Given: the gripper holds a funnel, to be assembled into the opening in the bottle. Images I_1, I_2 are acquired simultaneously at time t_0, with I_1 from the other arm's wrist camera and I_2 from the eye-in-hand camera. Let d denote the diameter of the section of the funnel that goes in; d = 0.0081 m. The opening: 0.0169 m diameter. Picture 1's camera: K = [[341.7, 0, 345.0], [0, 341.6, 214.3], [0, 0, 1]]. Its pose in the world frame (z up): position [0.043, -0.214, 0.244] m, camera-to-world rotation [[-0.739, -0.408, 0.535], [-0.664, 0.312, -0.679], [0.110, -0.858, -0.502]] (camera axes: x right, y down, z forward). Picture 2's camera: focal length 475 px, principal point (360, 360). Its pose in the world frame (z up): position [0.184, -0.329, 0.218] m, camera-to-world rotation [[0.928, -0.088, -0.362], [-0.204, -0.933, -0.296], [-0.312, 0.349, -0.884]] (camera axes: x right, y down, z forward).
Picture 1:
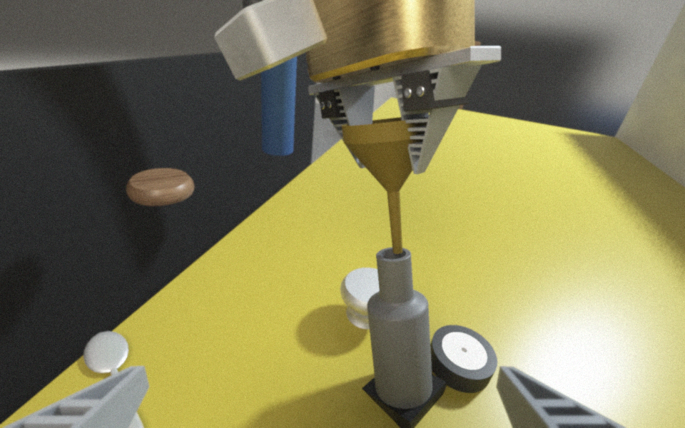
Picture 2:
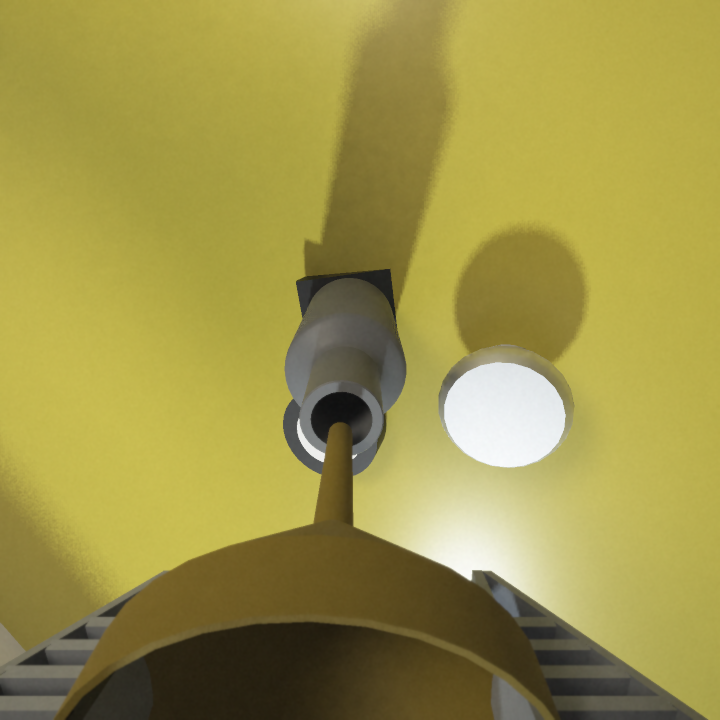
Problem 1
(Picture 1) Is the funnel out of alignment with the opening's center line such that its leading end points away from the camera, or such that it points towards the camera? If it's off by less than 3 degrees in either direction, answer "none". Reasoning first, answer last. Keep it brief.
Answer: If it were straight, the funnel would be seen about 66° from end-on
It's seen about 66° from end-on
Its tail end leans 66 - 66 = 0°
So: none
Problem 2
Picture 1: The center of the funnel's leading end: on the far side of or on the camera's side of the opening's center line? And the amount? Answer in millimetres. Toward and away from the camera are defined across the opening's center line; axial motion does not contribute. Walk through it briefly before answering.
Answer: Picture 1: leading end at (397, 251), opening at (393, 253)
Picture 2: leading end at (340, 432), opening at (341, 420)
Let g be the gap along the axis, d the offset away from picture 1's camera, and s the offset to the right in picture 1
s ≈ 3.0 mm
In picture 1 it looks 1.1 mm out along the axis: 0.91 g + 0.41 d = 1.1
In picture 2 it looks 0.0 mm across the axis (right is positive): 0.8 d - 0.61 s = 0.0
Solving: g = 0.2 mm, d = 2.3 mm
So: 2.3 mm to the far side
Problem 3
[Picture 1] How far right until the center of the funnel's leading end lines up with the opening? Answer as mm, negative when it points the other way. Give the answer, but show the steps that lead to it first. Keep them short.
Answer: Leading end at (397, 251), opening at (393, 253)
Gap along the axis ≈ 0.2 mm
Pushed straight in, it lands at (397, 252)
Its miss has a component of 4.6 px right
Scale that way ≈ 1.51 px/mm
Offset = 4.6 / 1.51 = 3.0 mm
So: -3.0
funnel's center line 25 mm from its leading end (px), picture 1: (395, 216)
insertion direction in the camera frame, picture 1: [0.11, 0.95, 0.29]
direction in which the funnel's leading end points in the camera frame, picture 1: [0.11, 0.95, 0.29]
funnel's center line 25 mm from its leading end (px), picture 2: (336, 485)
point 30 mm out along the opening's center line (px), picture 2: (336, 482)
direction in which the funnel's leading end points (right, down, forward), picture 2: [0.00, -0.33, 0.95]
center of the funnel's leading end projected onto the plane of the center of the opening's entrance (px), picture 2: (340, 432)
